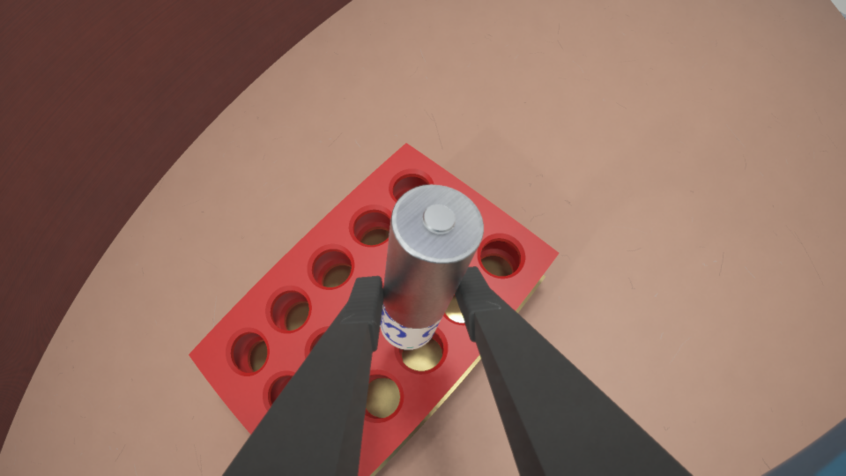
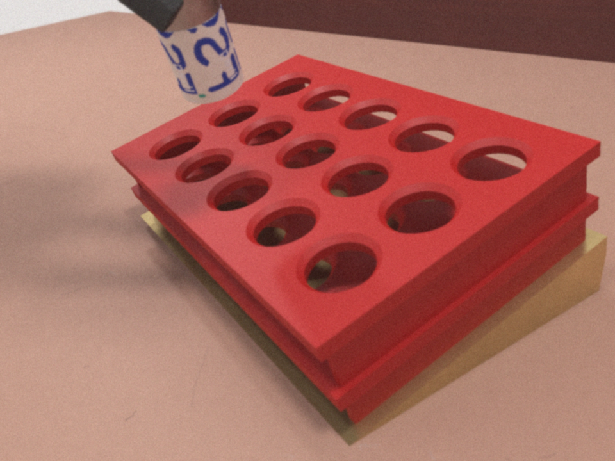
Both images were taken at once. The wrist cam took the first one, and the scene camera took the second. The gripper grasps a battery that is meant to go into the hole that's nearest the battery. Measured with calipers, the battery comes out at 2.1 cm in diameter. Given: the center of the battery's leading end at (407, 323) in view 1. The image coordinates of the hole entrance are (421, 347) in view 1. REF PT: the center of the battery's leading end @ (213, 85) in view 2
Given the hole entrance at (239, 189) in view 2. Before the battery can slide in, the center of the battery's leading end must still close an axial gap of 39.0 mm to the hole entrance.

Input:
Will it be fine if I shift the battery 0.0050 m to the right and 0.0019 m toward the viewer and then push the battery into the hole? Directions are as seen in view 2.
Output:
No. That move goes the wrong way. Tilt the battery's back end 11 degrees away from the viewer, pivoting on its tip. Shift the battery 0.0050 m to the left and 0.0019 m toward the viewer. Then slide it straight in.

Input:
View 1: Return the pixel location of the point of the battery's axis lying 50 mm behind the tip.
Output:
(426, 262)

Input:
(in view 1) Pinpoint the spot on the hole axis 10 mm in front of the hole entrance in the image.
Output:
(420, 344)

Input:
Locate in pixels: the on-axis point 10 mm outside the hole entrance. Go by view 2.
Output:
(229, 167)

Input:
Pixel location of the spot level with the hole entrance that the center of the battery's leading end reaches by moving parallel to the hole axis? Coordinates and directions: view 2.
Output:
(251, 182)

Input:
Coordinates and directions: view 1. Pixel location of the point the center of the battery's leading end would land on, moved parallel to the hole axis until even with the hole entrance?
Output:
(412, 340)
